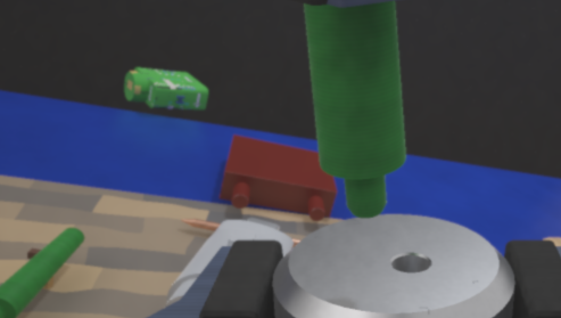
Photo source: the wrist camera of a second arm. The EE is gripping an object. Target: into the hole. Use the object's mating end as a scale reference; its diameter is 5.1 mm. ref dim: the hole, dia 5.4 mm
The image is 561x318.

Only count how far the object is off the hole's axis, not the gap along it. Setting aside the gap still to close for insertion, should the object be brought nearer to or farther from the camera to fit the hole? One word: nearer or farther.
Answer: farther
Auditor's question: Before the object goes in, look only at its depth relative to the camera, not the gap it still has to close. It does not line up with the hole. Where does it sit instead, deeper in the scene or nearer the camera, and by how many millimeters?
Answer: Nearer the camera, 3.5 mm
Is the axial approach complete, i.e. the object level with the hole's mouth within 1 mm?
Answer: no
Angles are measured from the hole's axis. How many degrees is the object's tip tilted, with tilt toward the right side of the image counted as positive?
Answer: 3°
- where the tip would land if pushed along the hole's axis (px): (368, 275)
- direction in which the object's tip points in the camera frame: [0.05, 0.90, 0.44]
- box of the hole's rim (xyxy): [391, 253, 430, 271]
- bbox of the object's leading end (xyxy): [351, 201, 383, 218]
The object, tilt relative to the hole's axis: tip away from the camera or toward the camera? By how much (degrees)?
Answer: away, 10°
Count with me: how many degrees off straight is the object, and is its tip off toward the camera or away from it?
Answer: 10 degrees, away from the camera.
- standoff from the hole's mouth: 9.3 mm
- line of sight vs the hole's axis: 62°
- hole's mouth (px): (410, 262)
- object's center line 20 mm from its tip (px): (354, 53)
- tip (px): (367, 209)
